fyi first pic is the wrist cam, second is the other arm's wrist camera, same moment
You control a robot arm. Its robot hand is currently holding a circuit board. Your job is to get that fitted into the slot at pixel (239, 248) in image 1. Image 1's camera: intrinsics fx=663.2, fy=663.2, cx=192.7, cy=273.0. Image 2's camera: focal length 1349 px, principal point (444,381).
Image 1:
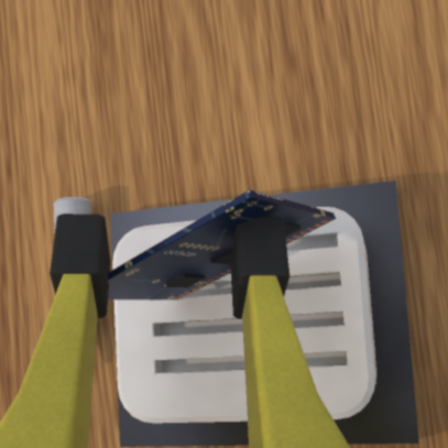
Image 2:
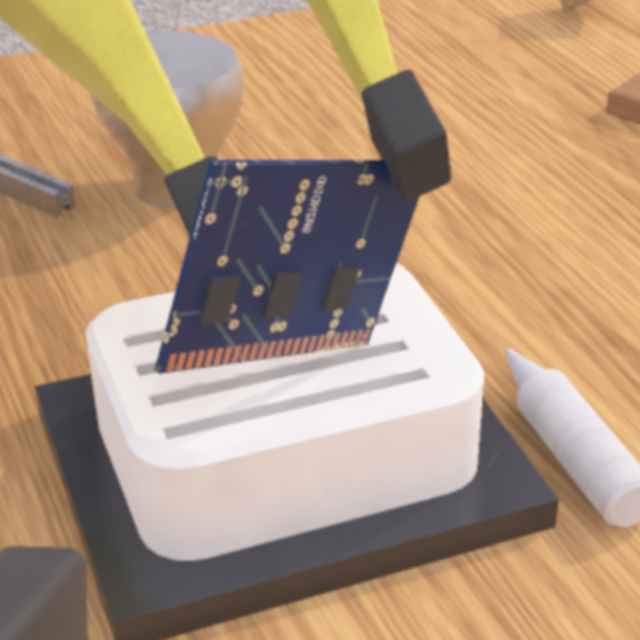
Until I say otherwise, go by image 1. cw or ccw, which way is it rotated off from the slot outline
ccw

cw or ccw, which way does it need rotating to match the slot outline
cw

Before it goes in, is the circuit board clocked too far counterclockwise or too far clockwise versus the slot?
counterclockwise

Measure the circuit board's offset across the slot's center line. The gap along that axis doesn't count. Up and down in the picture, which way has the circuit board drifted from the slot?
Down

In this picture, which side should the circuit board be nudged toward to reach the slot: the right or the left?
It should be nudged toward the left.

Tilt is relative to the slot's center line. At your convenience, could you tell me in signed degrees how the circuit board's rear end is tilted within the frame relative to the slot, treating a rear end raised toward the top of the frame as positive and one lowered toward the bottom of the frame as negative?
-2.3°

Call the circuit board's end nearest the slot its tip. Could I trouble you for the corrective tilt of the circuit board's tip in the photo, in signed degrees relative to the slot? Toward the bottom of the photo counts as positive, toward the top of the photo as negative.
+2.3°

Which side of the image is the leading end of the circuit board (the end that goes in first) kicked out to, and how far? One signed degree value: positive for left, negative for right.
-18.4°

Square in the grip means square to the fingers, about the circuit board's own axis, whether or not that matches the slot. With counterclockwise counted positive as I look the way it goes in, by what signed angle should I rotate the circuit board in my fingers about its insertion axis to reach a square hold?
-23.2°
